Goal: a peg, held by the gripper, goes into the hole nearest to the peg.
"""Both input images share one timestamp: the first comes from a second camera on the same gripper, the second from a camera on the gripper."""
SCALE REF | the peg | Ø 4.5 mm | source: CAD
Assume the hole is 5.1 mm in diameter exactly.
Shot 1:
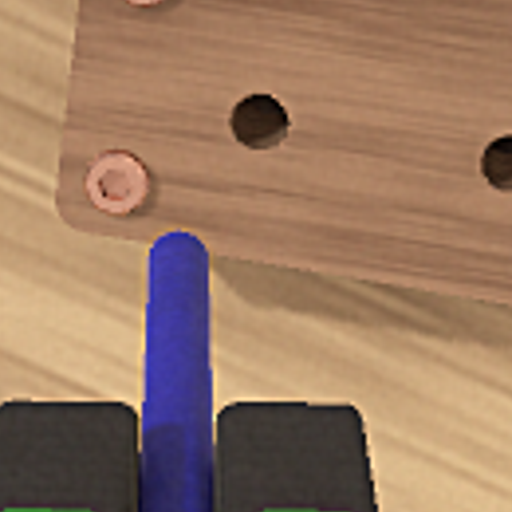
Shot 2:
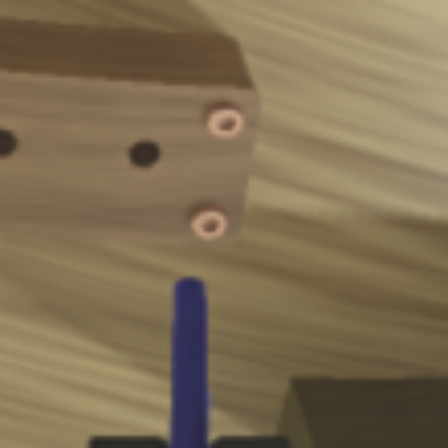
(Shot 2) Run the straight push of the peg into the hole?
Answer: No. Swing the peg's tail end 7° right and 3° to the far side, pivoting on its tip. Shift the peg 2.2 mm left. Then guide it straight in.
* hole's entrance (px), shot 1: [259, 123]
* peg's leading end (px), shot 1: [178, 259]
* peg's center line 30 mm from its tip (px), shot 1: [177, 426]
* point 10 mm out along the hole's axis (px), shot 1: [248, 153]
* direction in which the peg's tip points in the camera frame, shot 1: [0.01, -0.38, 0.93]
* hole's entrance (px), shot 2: [144, 154]
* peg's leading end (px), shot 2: [189, 290]
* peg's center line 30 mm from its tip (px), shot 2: [189, 423]
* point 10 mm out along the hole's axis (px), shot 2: [150, 185]
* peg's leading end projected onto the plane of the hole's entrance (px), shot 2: [158, 153]
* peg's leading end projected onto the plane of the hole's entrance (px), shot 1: [234, 122]
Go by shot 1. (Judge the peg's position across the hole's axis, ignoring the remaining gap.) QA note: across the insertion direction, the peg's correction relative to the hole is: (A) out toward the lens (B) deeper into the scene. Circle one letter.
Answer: A
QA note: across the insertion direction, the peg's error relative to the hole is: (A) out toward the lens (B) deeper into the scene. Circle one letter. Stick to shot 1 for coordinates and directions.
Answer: B
